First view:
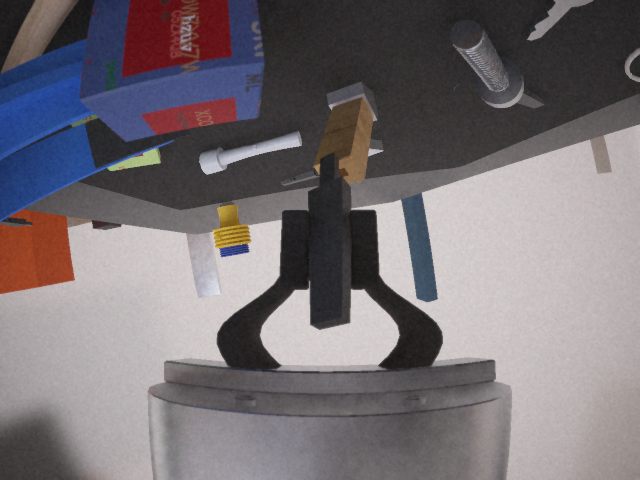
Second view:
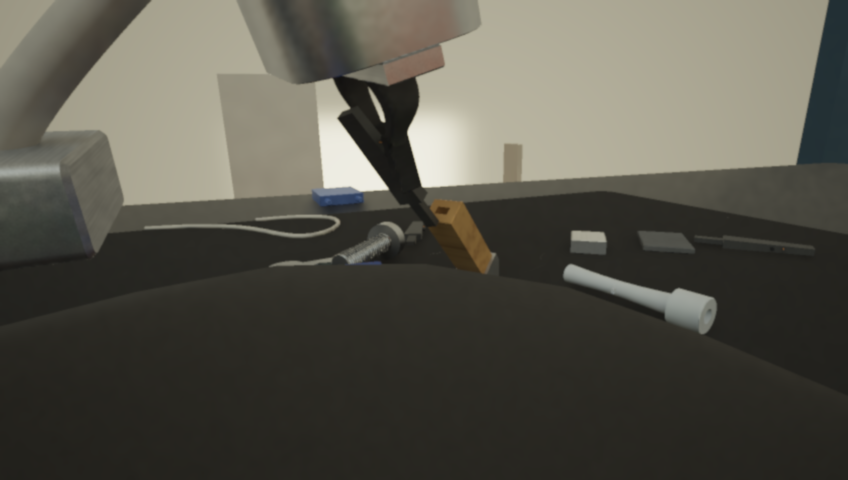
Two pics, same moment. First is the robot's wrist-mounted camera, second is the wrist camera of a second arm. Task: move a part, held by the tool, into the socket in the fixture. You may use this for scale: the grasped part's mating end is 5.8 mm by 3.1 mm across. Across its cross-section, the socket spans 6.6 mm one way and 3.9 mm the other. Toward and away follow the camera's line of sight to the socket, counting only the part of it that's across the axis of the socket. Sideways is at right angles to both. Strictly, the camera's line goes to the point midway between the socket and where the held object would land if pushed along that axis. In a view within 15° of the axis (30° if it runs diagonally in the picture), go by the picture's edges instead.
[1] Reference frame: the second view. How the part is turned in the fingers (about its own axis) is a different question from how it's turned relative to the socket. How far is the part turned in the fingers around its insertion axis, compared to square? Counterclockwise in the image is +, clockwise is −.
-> 31°
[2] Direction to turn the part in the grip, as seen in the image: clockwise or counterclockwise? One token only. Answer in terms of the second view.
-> clockwise
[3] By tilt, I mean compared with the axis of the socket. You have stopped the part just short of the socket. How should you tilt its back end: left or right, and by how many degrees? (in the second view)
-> Right, 3°
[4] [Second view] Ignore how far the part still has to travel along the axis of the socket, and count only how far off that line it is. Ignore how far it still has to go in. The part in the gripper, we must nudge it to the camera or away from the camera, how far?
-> Away from the camera, 4.9 mm.
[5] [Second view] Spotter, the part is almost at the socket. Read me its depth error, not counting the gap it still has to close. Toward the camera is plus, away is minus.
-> +4.9 mm
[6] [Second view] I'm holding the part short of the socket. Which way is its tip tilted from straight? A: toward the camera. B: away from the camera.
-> A
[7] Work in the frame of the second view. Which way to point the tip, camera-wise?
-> Away from the camera.
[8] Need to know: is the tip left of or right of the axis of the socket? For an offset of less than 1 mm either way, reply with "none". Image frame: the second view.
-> Left
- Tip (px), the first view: x=329, y=158
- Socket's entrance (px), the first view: x=338, y=173
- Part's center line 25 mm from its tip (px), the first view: x=329, y=210
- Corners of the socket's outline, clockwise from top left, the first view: x=328, y=172, x=344, y=167, x=349, y=175, x=333, y=179
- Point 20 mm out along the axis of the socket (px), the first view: x=329, y=214
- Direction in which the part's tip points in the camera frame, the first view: [0.00, -0.80, 0.60]
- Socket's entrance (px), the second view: x=442, y=210
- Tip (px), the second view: x=432, y=224
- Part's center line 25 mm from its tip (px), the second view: x=401, y=183
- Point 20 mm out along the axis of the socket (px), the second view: x=423, y=180
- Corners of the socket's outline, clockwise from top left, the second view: x=438, y=206, x=450, y=207, x=446, y=214, x=434, y=213
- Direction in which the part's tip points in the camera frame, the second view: [0.51, 0.64, 0.57]
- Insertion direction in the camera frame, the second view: [0.41, 0.58, 0.71]
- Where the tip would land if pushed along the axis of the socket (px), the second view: x=433, y=225
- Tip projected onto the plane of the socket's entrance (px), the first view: x=329, y=156
